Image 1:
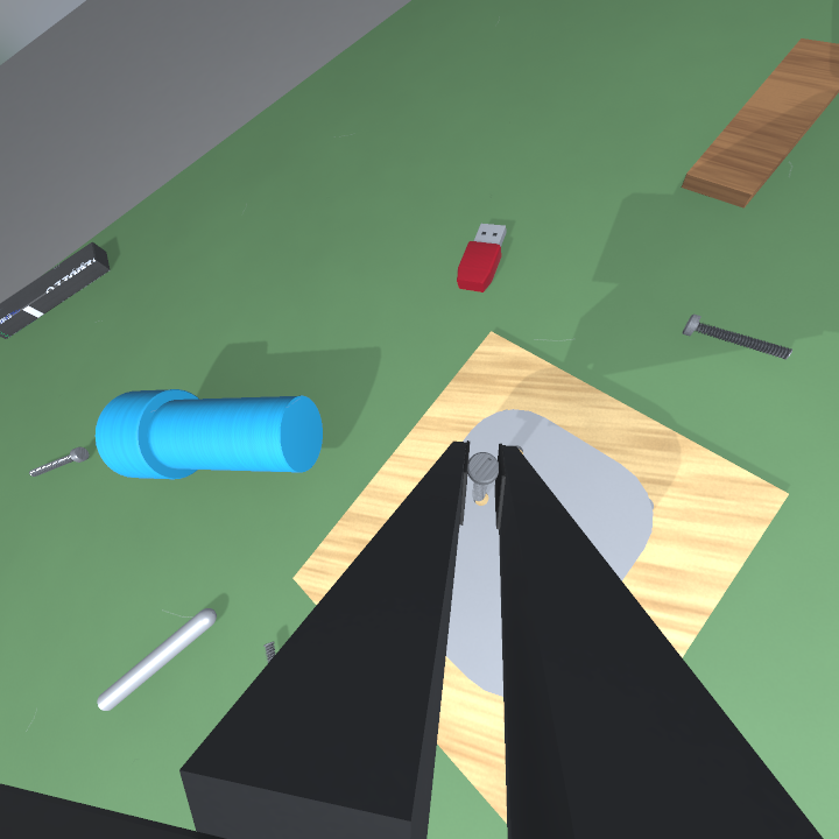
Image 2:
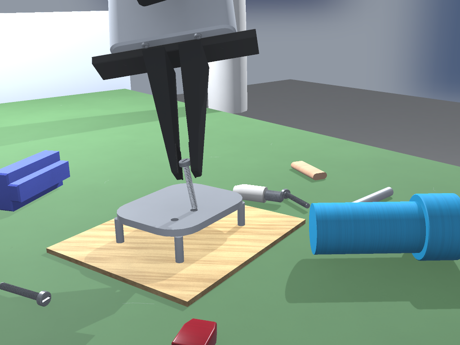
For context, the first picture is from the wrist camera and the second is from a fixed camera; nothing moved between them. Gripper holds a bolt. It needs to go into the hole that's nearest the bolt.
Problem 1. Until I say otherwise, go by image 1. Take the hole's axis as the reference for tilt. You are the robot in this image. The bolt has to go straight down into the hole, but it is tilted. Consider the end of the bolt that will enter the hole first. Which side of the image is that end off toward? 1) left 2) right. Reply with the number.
1

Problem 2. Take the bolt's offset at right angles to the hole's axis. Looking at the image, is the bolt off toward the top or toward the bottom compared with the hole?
It's off toward the top of the image.

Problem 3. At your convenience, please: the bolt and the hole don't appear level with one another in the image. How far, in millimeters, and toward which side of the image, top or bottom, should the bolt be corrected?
Toward the bottom, 1 mm

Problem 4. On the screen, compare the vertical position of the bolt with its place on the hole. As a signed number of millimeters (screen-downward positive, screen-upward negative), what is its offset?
-1 mm

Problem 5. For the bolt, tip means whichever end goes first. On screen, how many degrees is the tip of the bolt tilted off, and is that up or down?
3°, down

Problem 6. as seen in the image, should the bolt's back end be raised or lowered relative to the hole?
it should be lowered.

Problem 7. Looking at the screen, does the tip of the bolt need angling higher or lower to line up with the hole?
Higher
